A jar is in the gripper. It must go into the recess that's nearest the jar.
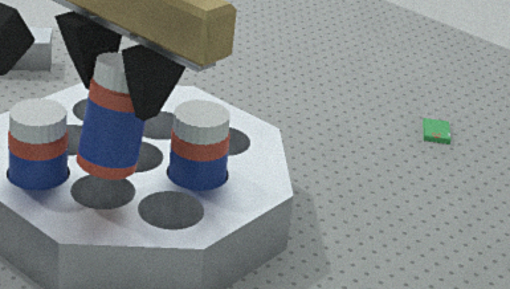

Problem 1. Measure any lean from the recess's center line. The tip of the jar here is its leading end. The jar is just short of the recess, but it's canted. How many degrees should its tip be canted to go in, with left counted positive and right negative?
-8.8°
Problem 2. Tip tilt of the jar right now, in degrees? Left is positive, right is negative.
+8.8°
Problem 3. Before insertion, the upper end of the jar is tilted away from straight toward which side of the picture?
Right
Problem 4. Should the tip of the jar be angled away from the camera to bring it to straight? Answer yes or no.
yes
